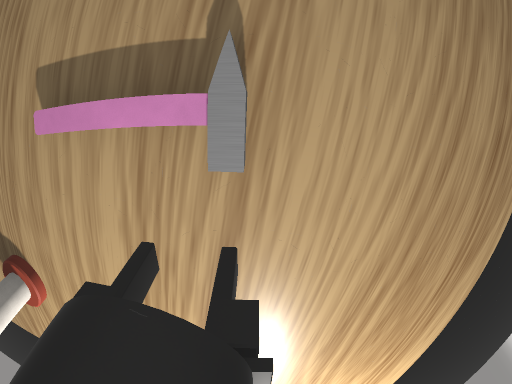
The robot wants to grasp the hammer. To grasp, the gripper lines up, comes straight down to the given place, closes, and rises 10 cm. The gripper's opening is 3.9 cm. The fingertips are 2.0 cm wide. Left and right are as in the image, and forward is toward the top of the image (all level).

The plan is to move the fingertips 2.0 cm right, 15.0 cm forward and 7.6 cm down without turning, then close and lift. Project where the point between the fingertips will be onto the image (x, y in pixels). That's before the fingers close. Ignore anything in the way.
(231, 19)

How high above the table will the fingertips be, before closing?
1.1 cm

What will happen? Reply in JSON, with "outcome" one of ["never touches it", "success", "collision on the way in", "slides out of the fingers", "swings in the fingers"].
{"outcome": "never touches it"}

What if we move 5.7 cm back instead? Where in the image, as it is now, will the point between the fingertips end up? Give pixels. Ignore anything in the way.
(200, 322)

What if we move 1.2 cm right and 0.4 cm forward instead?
(208, 252)
